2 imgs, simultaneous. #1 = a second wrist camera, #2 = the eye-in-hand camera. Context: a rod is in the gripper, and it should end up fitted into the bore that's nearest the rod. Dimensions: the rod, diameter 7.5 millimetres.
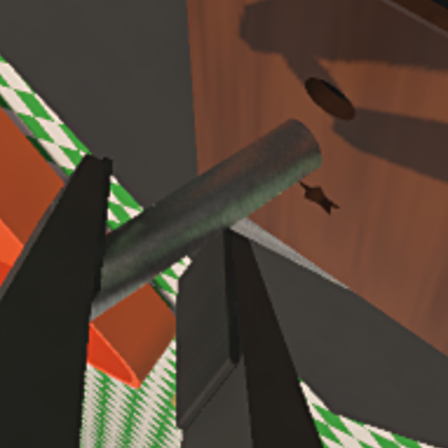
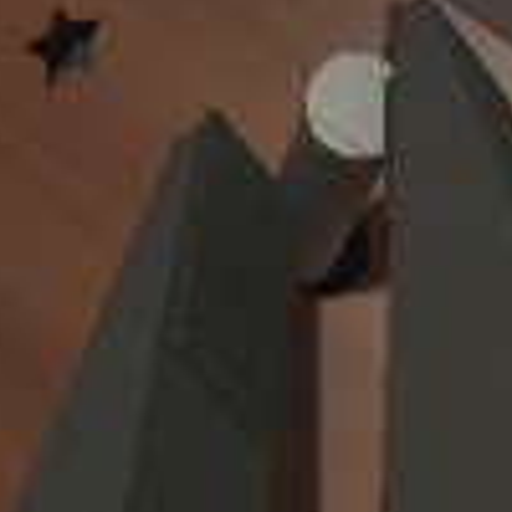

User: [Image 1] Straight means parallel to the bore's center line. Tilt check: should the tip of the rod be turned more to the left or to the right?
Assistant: left
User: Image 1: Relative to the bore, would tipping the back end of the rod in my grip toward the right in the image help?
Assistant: Yes
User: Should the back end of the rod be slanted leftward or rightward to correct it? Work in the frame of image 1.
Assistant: It should be slanted rightward.
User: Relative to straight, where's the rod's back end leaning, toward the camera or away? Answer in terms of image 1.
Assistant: It's leaning toward the camera.
